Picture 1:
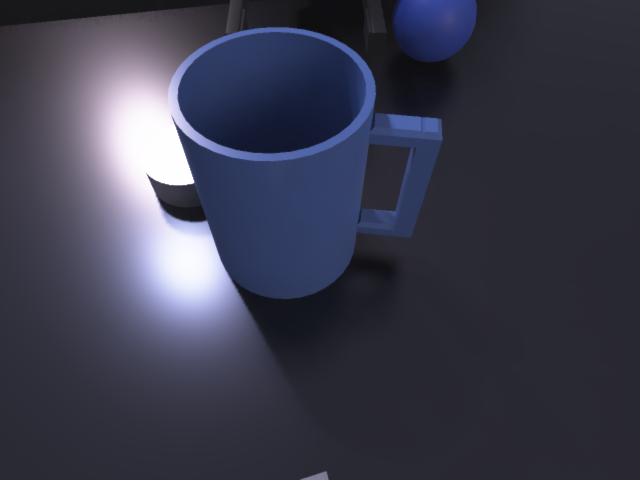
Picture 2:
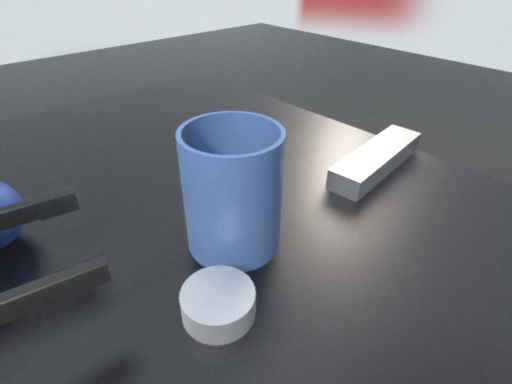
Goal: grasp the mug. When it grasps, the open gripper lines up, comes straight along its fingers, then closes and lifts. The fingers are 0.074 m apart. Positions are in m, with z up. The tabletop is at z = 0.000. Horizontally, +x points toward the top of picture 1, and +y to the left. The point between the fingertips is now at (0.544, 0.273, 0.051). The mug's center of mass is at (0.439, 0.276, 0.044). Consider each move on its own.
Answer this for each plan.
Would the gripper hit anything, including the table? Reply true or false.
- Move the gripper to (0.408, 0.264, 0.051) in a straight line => true
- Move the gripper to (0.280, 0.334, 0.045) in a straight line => true
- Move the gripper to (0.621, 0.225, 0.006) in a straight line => true
